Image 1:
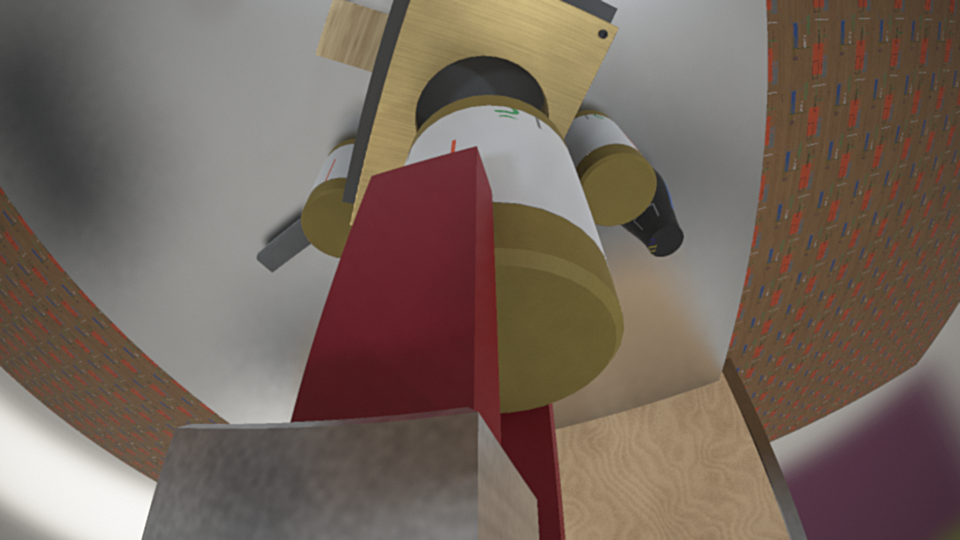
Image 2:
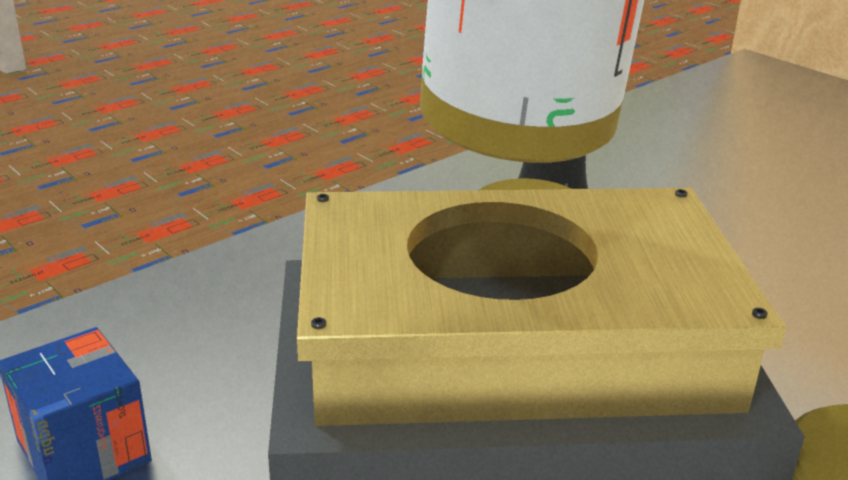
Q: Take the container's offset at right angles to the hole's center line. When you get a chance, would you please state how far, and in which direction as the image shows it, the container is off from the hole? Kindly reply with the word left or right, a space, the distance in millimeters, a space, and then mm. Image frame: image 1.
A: left 2 mm

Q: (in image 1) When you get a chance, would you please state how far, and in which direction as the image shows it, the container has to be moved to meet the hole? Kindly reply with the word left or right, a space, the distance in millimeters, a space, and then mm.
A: right 2 mm

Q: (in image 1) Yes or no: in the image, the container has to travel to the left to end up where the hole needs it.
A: No

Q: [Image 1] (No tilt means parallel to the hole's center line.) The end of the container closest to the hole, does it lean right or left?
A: It leans right.

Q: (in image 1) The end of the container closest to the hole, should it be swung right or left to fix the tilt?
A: It should be swung left.

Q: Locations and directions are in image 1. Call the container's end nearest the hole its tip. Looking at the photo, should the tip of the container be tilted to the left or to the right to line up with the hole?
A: To the left.
